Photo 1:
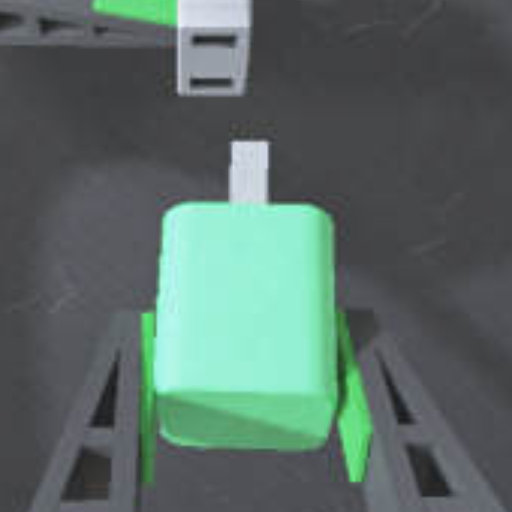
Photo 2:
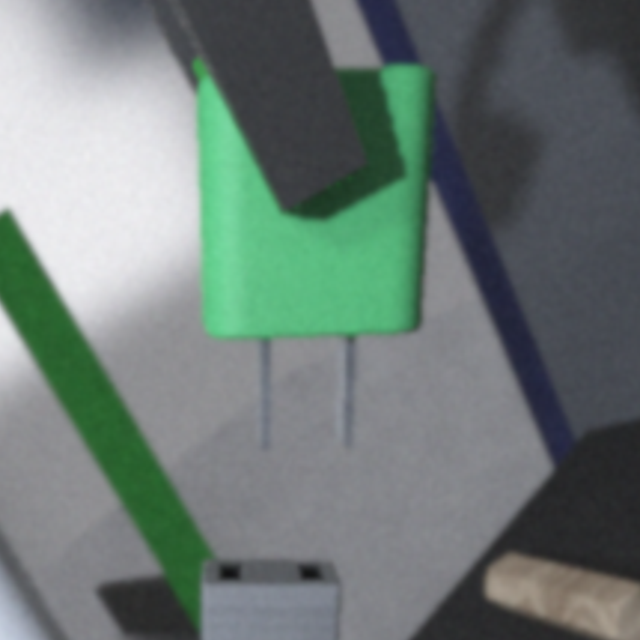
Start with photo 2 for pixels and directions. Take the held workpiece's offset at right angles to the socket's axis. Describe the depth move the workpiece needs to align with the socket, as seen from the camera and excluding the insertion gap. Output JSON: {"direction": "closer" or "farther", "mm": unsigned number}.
{"direction": "closer", "mm": 7}

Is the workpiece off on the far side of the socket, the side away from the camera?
Yes

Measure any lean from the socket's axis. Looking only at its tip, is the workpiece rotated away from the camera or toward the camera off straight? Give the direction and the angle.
Away from the camera, 2.6°

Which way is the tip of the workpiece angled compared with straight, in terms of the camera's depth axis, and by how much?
Away from the camera, 2.6°

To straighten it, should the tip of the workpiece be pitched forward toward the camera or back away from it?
The tip should be pitched forward toward the camera.

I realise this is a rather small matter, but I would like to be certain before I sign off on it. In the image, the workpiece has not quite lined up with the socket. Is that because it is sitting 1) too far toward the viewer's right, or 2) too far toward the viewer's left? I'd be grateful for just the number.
1

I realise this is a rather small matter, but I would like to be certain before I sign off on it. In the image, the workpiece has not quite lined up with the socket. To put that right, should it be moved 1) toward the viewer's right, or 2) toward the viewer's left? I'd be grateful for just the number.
2
